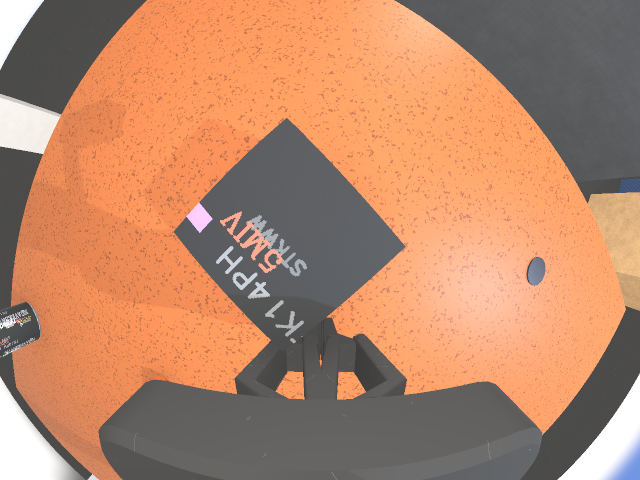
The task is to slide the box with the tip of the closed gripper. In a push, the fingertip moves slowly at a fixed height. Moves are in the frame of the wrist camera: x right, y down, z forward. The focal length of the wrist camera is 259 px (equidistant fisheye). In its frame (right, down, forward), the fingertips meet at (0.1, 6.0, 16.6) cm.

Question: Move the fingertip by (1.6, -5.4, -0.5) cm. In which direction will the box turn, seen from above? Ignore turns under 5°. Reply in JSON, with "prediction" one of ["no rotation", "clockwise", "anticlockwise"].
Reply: {"prediction": "anticlockwise"}
